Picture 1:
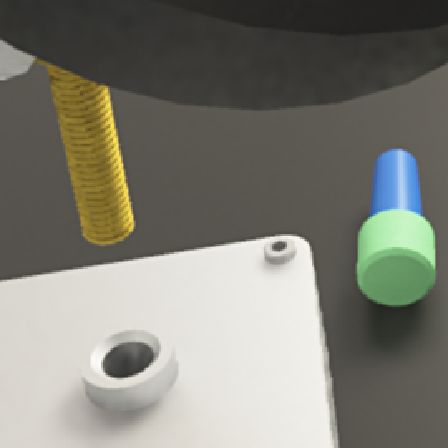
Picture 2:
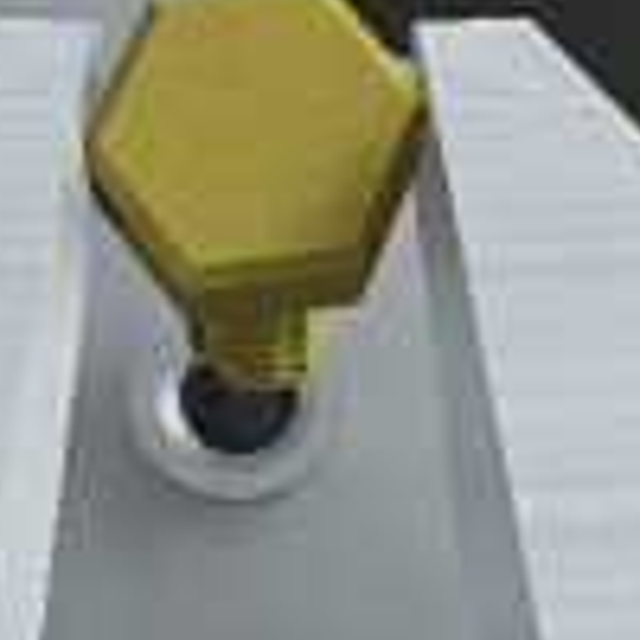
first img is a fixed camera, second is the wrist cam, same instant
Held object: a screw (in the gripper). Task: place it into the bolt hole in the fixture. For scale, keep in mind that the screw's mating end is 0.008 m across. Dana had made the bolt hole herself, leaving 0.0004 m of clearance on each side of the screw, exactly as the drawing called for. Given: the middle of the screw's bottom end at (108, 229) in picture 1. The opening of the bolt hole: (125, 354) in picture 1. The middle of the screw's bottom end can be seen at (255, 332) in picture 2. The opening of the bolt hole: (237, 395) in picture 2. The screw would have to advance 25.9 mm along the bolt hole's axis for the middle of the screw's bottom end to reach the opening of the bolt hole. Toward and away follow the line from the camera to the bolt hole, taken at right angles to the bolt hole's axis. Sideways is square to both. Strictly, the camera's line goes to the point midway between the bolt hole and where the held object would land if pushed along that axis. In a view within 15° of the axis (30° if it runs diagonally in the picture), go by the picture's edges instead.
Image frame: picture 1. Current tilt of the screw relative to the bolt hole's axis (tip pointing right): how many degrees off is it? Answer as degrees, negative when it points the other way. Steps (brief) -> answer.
Tip at (108, 229)
20 mm back along its center line: (87, 126)
If it were straight, that would be at (82, 128)
The difference has a component of 5.3 px right
At about 6.89 px/mm, that's 5.3 / 6.89 = 0.8 mm
Its rear end leans asin(0.8 / 20) = 2° that way, so its tip points left
Final answer: -2
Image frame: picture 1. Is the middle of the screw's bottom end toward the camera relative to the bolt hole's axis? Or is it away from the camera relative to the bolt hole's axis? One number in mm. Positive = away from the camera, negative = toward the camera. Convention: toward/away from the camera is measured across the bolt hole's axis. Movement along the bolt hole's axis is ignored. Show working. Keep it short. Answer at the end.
Tip at (108, 229), bolt hole at (125, 354)
Gap along the axis ≈ 25.9 mm
Pushed straight in, it lands at (139, 348)
Its miss has a component of 1.1 px away from the camera
Scale that way ≈ 4.01 px/mm
Offset = 1.1 / 4.01 = 0.3 mm
Final answer: 0.3
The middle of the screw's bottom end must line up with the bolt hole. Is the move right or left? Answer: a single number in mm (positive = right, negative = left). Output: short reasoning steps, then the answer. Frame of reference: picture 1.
Tip at (108, 229), bolt hole at (125, 354)
Gap along the axis ≈ 25.9 mm
Pushed straight in, it lands at (139, 348)
Its miss has a component of 14.8 px right
Scale that way ≈ 6.24 px/mm
Offset = 14.8 / 6.24 = 2.4 mm
Final answer: -2.4
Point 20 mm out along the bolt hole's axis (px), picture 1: (101, 263)
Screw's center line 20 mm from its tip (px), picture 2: (255, 256)
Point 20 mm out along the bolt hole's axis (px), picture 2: (221, 345)
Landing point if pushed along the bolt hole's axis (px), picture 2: (270, 398)
